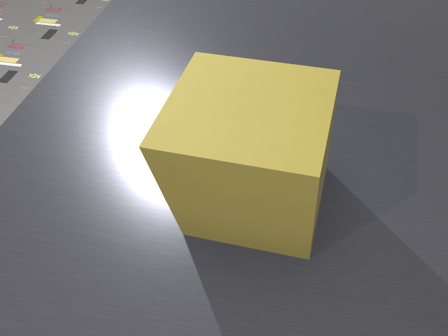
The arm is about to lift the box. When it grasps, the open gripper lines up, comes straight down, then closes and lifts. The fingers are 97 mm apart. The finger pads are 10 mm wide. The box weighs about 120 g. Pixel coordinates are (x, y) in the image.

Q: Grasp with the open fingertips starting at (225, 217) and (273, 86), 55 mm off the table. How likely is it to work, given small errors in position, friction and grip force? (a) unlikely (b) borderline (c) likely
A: c
